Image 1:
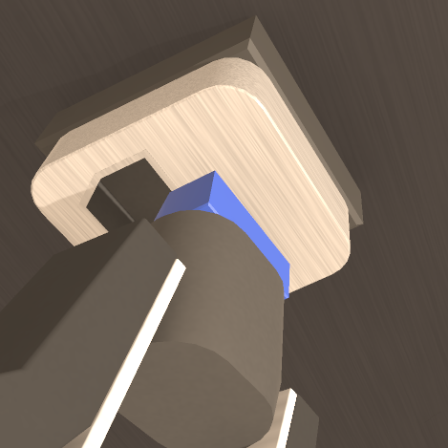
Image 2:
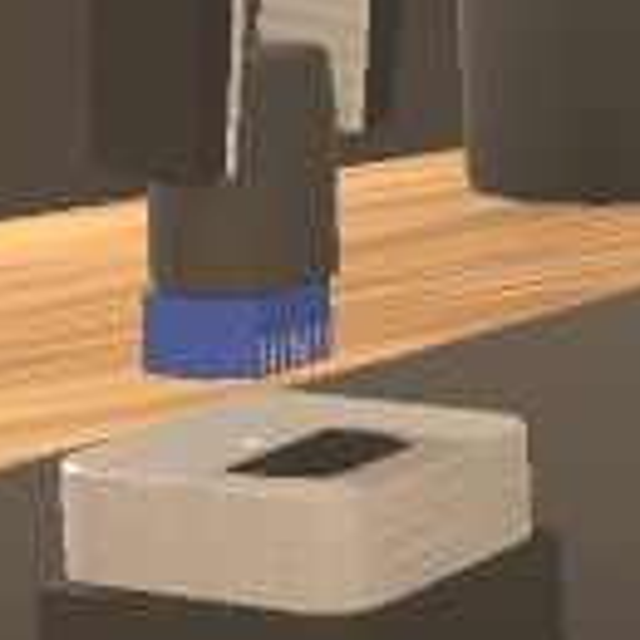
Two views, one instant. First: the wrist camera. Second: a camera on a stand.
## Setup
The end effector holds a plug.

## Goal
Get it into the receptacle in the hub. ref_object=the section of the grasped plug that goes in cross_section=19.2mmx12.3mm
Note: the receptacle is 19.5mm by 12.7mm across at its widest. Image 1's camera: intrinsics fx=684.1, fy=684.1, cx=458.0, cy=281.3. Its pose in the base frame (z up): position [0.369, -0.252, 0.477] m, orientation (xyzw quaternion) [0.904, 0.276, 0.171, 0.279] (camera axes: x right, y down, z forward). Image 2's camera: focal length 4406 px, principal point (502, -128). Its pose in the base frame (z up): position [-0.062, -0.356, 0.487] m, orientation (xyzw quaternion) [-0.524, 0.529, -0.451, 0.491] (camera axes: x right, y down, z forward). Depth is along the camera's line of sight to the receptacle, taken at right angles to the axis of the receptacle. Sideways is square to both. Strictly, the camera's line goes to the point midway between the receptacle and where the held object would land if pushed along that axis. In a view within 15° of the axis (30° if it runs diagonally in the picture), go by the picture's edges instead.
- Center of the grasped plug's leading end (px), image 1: (218, 235)
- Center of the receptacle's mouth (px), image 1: (150, 224)
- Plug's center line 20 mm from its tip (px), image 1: (203, 327)
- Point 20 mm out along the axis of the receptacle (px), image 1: (121, 303)
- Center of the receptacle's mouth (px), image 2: (325, 455)
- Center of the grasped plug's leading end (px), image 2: (246, 364)
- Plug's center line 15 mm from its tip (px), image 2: (243, 220)
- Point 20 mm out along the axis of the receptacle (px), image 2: (315, 262)
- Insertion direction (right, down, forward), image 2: [0.05, 0.99, 0.11]
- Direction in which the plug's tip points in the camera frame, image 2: [0.02, 1.00, 0.07]
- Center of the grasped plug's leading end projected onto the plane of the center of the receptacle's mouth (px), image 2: (250, 438)
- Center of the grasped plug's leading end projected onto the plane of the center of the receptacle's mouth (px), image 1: (224, 208)
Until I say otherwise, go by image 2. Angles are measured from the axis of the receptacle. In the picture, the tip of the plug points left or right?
left
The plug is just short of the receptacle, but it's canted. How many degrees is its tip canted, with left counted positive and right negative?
+2°
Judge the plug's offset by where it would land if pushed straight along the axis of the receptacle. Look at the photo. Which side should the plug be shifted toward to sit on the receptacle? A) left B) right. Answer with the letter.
B
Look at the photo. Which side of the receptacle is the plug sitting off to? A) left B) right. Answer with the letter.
A
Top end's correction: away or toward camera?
toward
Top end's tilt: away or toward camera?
away
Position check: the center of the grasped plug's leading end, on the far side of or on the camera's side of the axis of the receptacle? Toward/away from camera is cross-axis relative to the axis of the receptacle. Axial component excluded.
Far side
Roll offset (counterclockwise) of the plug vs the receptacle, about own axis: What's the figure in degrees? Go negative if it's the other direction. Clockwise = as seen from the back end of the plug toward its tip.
1
